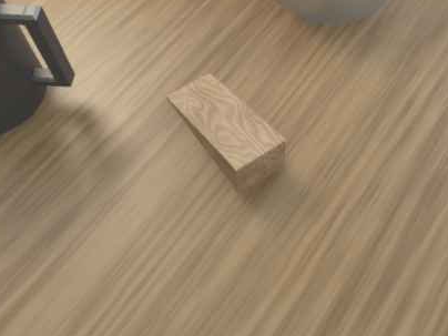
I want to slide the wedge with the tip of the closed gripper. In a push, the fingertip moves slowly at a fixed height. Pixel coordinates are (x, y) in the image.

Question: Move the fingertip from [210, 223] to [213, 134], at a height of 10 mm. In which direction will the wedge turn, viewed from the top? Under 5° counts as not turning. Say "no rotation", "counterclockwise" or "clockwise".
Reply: clockwise
